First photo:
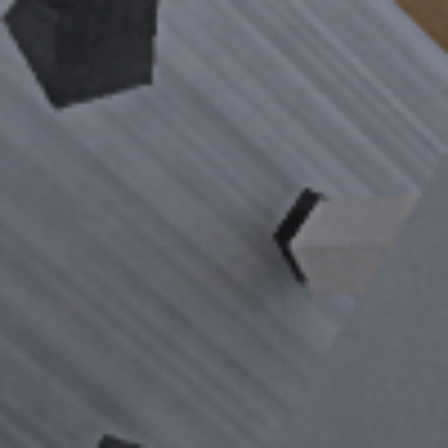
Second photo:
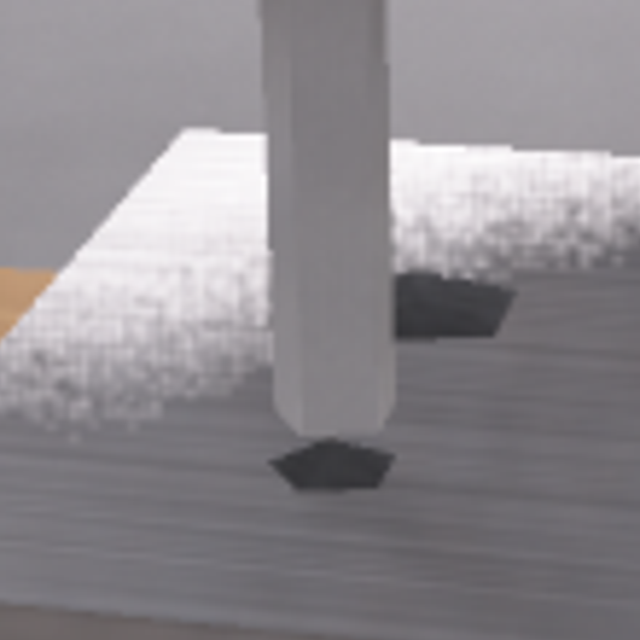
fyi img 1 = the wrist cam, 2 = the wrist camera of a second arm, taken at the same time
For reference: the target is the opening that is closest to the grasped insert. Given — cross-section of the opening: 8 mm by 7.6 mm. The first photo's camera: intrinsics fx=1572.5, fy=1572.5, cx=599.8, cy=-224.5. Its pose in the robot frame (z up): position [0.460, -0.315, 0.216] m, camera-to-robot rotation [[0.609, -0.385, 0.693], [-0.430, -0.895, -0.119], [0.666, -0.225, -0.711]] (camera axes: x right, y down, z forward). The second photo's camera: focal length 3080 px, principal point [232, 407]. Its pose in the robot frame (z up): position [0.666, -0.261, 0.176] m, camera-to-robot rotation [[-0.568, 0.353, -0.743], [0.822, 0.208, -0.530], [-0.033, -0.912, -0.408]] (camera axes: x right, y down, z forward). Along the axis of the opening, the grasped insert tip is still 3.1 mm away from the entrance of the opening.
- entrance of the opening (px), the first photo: [315, 236]
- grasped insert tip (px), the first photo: [328, 246]
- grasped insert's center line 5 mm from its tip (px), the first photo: [362, 245]
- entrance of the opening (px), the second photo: [333, 466]
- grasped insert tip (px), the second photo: [336, 413]
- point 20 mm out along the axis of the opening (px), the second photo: [327, 159]
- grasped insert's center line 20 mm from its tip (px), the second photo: [327, 102]
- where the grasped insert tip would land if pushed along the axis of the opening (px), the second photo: [337, 459]
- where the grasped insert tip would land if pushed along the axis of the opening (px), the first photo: [308, 246]

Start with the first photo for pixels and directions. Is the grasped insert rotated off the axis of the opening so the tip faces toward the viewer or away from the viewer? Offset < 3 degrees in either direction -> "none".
none

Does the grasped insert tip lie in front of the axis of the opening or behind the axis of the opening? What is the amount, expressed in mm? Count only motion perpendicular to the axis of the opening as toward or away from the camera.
in front, 0.6 mm

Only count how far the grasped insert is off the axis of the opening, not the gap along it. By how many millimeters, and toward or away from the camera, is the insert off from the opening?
0.6 mm toward the camera.

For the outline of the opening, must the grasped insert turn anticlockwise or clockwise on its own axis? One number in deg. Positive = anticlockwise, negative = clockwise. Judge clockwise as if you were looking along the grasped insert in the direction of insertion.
0

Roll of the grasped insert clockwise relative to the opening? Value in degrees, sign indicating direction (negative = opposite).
0

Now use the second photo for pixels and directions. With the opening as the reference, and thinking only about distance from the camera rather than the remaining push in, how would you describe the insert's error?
Further from the camera than the target

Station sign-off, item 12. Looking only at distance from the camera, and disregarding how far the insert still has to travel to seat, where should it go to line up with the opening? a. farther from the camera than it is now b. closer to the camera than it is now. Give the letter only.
b
